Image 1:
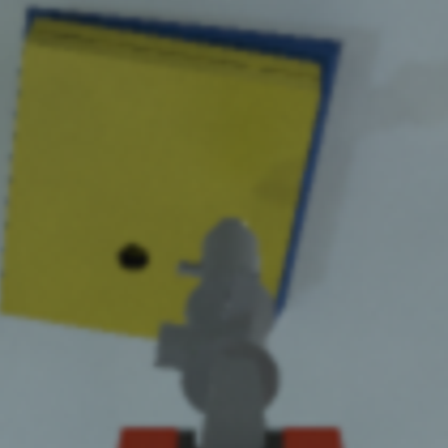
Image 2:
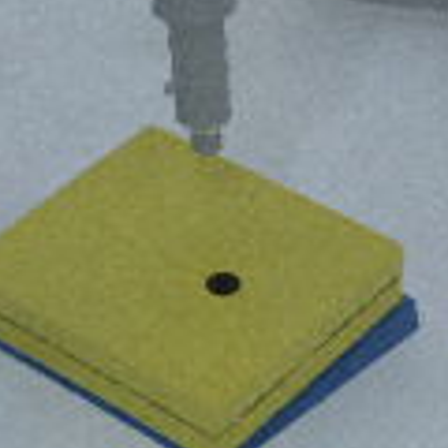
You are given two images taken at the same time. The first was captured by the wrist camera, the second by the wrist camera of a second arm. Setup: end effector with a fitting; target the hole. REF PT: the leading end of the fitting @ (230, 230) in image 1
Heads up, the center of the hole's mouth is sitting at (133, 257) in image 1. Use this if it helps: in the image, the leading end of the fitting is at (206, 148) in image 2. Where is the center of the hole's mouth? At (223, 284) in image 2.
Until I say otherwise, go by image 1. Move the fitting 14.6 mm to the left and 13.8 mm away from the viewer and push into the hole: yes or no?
No. Swing the fitting's back end 4° away from the viewer, pivoting on its tip. Then make that move, and push it straight in.
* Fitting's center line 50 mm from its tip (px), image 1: (230, 420)
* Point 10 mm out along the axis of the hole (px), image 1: (126, 291)
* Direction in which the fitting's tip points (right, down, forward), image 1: [0.00, -0.38, 0.92]
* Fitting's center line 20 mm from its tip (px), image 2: (197, 35)
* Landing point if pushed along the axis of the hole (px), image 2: (208, 200)
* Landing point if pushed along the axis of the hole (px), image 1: (232, 197)
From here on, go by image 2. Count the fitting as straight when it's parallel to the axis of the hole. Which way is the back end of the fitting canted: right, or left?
It's canted left.
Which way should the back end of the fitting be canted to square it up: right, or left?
It should be canted right.
